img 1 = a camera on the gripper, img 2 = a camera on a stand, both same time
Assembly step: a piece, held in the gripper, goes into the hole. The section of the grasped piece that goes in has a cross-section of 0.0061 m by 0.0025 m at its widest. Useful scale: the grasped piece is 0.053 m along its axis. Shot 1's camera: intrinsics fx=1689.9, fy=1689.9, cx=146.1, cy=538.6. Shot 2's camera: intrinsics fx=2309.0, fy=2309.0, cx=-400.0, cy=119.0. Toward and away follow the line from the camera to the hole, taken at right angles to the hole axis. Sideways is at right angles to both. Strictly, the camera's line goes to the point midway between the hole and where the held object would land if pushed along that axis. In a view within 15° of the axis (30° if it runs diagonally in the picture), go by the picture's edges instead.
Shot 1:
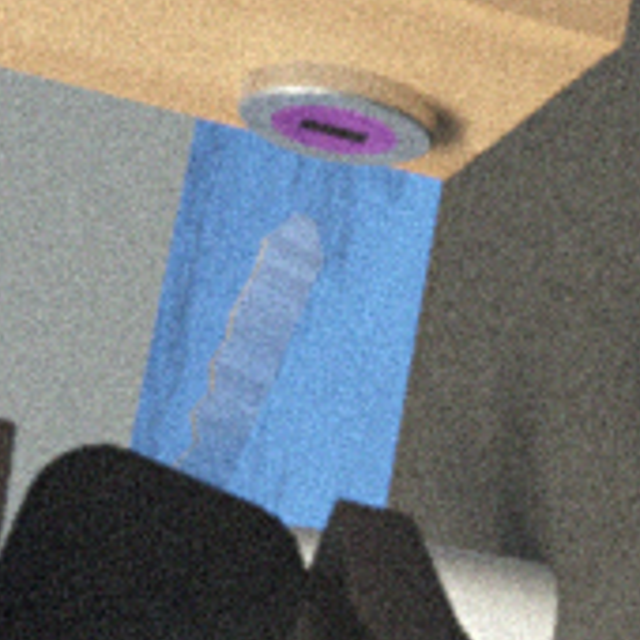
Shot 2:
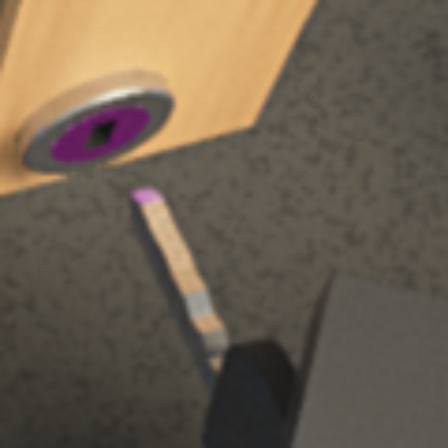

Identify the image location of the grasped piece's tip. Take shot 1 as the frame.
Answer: x=303, y=218

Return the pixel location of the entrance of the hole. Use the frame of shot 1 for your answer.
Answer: x=334, y=130

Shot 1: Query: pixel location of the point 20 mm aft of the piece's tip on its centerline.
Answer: x=218, y=418

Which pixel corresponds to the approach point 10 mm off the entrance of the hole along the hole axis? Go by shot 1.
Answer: x=313, y=234

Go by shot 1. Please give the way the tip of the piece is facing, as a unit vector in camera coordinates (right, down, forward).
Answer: [0.39, -0.92, 0.04]

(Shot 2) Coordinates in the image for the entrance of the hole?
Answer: x=100, y=135

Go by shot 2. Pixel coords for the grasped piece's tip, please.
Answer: x=140, y=195

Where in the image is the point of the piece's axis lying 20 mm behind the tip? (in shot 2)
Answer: x=207, y=340

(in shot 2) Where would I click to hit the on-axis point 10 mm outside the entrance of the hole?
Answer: x=134, y=210

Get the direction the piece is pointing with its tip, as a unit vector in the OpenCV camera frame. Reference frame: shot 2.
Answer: [-0.21, -0.75, 0.63]

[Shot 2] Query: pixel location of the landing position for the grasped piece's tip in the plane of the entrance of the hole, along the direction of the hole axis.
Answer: x=108, y=127

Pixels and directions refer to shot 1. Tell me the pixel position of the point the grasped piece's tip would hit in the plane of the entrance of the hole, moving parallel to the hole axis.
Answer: x=322, y=124

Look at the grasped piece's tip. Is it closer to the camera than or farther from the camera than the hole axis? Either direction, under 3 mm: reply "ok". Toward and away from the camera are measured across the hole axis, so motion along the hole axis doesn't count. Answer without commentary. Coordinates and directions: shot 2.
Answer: ok

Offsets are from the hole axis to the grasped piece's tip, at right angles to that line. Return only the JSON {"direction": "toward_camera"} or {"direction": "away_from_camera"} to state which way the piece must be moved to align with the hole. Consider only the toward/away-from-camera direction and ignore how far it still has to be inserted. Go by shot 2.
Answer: {"direction": "away_from_camera"}

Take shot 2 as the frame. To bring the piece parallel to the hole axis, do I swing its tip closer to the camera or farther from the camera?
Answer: Closer

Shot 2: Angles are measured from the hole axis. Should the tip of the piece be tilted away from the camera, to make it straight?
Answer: No

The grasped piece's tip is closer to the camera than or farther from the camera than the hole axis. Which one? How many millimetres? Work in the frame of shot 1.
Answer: 1 mm closer

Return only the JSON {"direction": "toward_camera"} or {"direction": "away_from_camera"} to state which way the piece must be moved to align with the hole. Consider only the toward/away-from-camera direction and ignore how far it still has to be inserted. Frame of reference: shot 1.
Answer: {"direction": "away_from_camera"}

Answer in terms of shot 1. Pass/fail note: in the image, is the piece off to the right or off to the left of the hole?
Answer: Off to the left

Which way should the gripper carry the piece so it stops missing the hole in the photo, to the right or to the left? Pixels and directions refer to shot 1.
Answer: It should carry it to the right.
